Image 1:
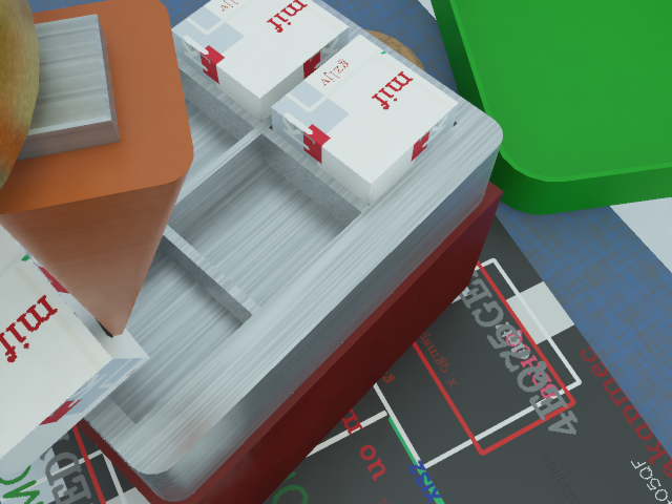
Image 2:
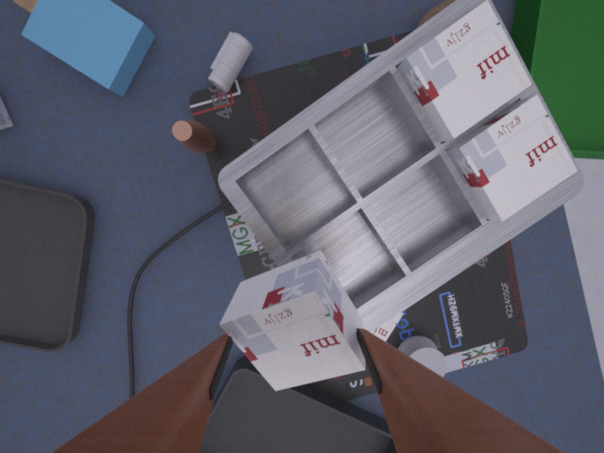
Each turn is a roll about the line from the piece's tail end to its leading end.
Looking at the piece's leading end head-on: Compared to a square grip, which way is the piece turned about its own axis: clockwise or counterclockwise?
clockwise
